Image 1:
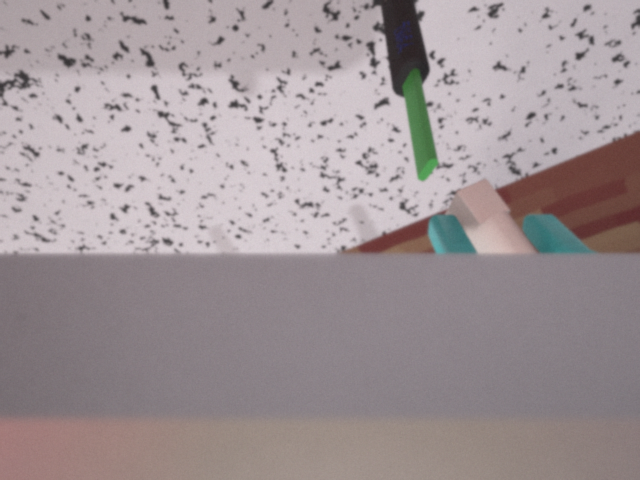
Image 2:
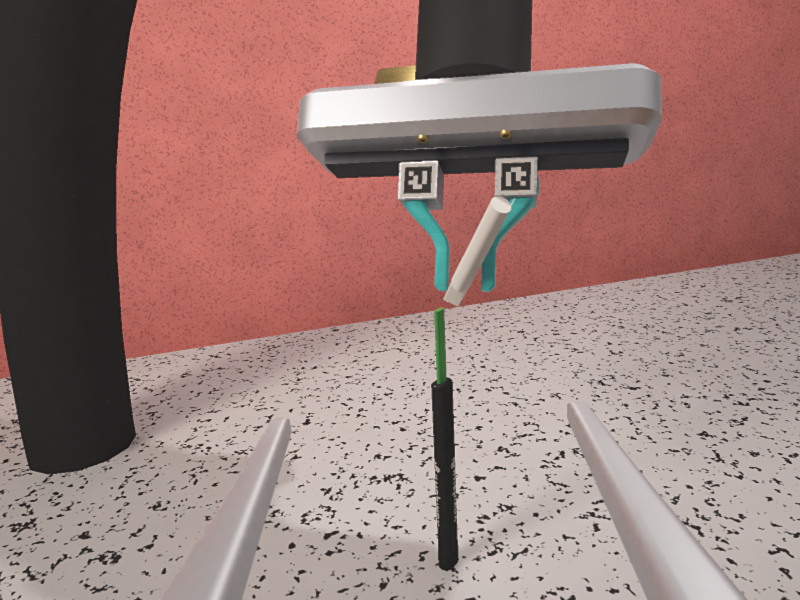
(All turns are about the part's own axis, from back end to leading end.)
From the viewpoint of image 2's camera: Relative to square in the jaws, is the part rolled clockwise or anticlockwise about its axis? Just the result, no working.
clockwise
